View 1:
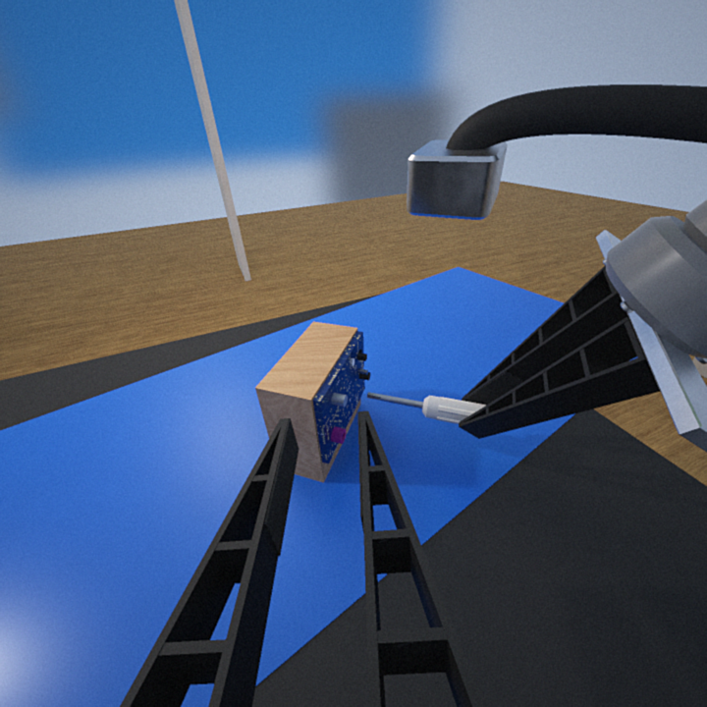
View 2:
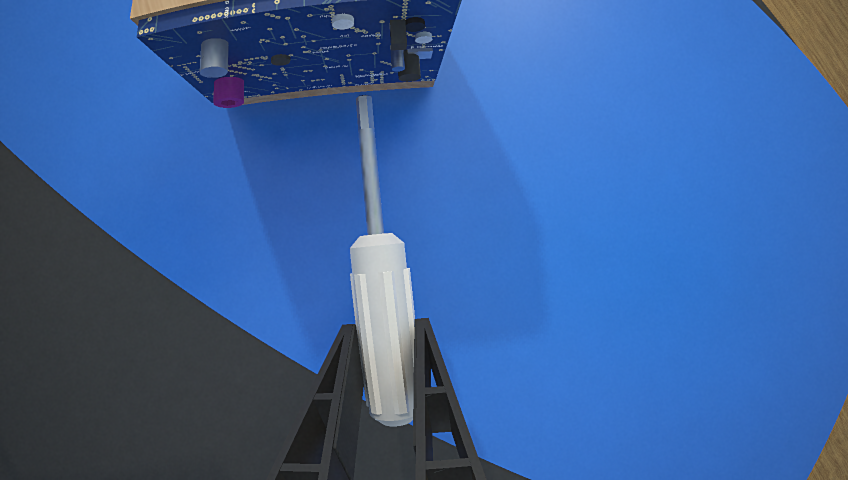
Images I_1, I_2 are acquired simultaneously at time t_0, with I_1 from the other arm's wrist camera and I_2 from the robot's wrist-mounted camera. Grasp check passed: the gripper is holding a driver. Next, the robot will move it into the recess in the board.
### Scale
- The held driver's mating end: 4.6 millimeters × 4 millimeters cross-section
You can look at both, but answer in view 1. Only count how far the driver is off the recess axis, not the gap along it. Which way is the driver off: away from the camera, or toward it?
away
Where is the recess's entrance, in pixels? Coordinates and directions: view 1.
(343, 436)
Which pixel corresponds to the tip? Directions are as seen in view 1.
(367, 394)
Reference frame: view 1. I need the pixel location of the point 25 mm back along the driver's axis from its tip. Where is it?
(402, 401)
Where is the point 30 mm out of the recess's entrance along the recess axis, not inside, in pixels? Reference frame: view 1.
(390, 447)
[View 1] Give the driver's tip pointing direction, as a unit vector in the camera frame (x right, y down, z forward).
[-0.95, -0.15, 0.28]
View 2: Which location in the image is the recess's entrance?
(228, 102)
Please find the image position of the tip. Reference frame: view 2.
(363, 97)
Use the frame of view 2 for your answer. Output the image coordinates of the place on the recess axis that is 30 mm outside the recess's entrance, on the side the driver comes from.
(230, 202)
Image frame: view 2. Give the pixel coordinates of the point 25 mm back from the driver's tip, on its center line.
(370, 182)
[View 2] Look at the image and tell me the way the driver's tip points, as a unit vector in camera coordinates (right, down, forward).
[-0.10, -0.99, 0.01]
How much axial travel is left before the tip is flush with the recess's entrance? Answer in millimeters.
3 mm
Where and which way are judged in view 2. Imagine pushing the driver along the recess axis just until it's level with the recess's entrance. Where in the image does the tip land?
(363, 86)
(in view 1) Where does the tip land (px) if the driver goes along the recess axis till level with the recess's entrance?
(363, 394)
